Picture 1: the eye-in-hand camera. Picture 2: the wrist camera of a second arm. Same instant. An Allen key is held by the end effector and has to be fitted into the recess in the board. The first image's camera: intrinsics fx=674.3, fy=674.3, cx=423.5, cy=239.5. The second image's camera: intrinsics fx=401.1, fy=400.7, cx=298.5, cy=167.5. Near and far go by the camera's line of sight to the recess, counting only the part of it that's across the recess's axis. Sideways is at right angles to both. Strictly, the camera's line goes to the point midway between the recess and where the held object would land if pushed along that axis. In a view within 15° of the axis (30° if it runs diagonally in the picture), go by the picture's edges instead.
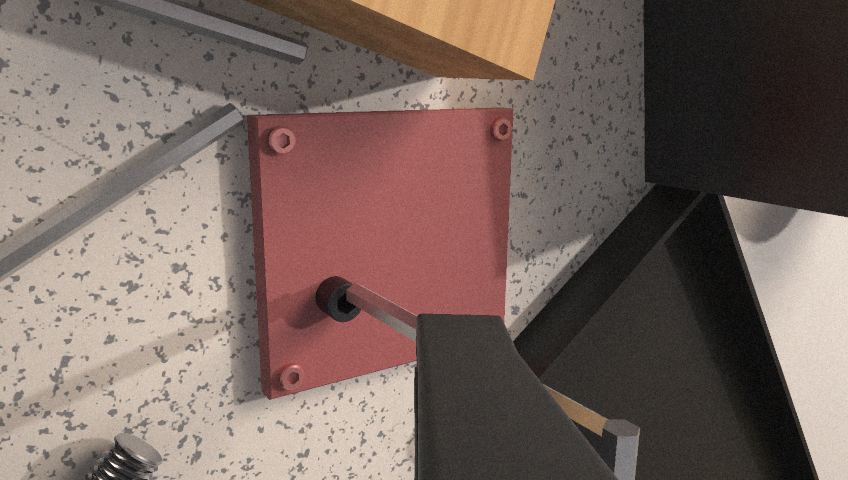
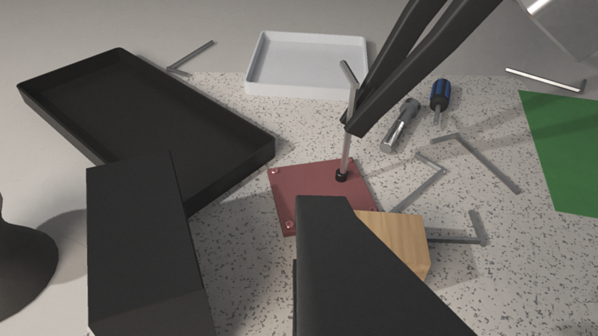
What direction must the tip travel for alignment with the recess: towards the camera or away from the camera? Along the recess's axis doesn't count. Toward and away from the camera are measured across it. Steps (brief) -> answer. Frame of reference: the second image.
The second image: tip at (342,171), recess at (341,171)
The first image: tip at (354,293), recess at (346,303)
Let g be the gap along the axis, d the offset away from the second image's camera, and s the offset to the right in the second image
s ≈ 0.8 mm
In the second image it looks -0.1 mm out along the axis: 0.73 g + 0.68 d = -0.1
In the first image it looks -3.1 mm across the axis (down is positive): 0.96 d + 0.27 s = -3.1
Solving: g = 3.1 mm, d = -3.5 mm
Answer: away

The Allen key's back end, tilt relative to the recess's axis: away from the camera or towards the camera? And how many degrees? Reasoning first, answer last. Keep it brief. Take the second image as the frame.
If it were straight, the Allen key would be seen about 47° from end-on
It's seen about 47° from end-on
Its back end leans 47 - 47 = 0°
Answer: 0°

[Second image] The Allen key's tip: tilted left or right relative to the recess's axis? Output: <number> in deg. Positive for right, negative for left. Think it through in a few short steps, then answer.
Tip at (342,171)
50 mm back along its center line: (349,121)
If it were straight, that would be at (349,121)
The difference has a component of 0.3 px right
At about 1.4 px/mm, that's 0.3 / 1.4 = 0.2 mm
Its back end leans asin(0.2 / 50) = 0° that way
Answer: 0

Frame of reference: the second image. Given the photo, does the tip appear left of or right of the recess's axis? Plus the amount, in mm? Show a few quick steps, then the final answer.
Tip at (342,171), recess at (341,171)
Gap along the axis ≈ 3.1 mm
Pushed straight in, it lands at (342,174)
Its miss has a component of 1.0 px right
Scale that way ≈ 1.24 px/mm
Offset = 1.0 / 1.24 = 0.8 mm
Answer: right, 0.8 mm

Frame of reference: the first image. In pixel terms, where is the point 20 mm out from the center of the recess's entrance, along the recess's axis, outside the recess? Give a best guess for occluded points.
(388,329)

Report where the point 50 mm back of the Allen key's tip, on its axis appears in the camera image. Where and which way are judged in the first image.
(483,367)

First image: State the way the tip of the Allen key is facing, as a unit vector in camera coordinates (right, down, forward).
[-0.55, -0.20, 0.81]

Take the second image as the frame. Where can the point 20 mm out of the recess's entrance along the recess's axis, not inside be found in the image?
(344,153)

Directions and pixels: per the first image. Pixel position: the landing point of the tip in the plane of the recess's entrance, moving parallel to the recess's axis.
(348,289)
